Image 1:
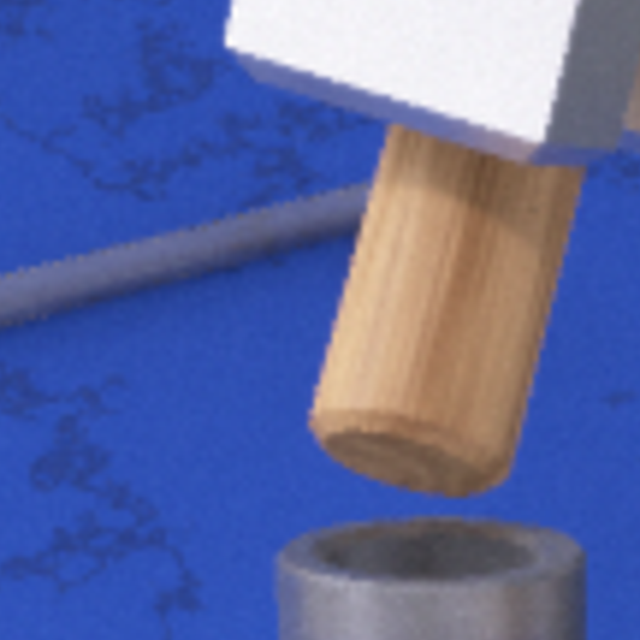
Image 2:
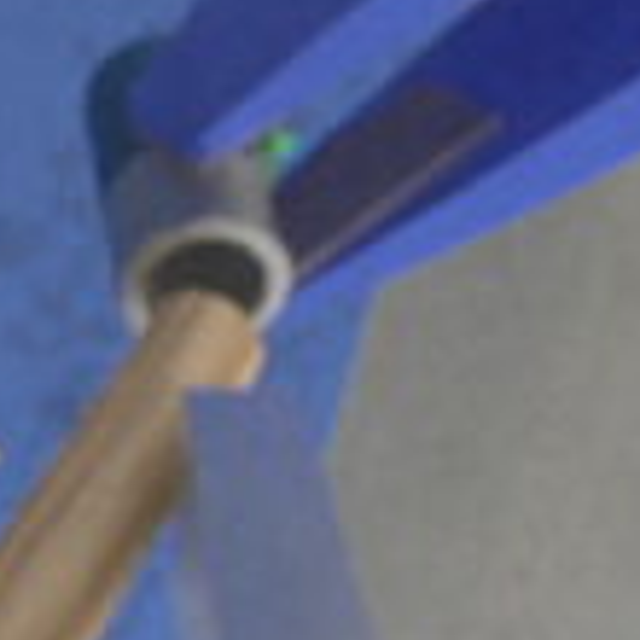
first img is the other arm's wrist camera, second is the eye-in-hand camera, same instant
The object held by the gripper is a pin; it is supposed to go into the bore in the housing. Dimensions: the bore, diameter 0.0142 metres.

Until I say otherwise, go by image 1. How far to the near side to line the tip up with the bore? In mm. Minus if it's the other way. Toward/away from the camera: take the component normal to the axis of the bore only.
0.9

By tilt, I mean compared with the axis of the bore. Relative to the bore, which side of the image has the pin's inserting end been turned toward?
Left

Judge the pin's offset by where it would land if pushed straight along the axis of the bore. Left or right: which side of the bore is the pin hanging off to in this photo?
left

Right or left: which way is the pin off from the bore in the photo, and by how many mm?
Left, 1.6 mm

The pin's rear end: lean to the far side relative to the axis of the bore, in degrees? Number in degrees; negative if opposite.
28.7

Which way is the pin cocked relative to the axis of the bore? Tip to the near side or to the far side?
near side

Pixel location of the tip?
[406, 464]

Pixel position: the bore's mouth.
[432, 548]

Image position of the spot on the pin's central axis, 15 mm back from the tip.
[460, 253]

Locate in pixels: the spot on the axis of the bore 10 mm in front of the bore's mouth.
[430, 394]

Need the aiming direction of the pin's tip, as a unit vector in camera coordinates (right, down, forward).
[-0.21, 0.95, -0.24]

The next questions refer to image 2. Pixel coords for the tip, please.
[209, 335]

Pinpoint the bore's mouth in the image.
[203, 292]

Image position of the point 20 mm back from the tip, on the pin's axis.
[136, 447]

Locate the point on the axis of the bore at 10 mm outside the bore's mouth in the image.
[218, 350]

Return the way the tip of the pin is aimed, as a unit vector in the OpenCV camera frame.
[0.45, -0.67, 0.59]

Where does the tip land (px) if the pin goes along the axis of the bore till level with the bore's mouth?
[201, 304]

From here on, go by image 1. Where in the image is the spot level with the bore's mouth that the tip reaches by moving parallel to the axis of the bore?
[407, 545]
